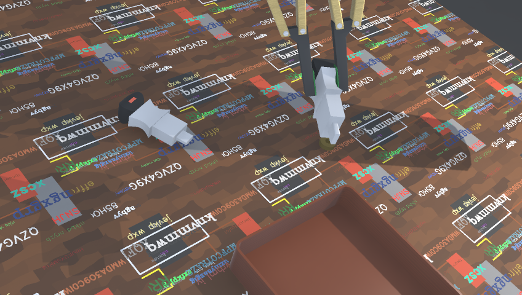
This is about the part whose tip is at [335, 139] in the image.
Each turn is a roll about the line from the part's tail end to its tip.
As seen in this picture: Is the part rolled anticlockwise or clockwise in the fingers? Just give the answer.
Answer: clockwise

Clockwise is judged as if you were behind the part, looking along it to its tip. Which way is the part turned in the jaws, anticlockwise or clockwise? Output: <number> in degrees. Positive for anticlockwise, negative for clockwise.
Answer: +19

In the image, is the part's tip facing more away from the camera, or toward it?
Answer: toward

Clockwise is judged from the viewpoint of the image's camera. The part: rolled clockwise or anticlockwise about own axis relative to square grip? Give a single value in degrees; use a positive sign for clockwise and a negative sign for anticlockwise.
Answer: +19
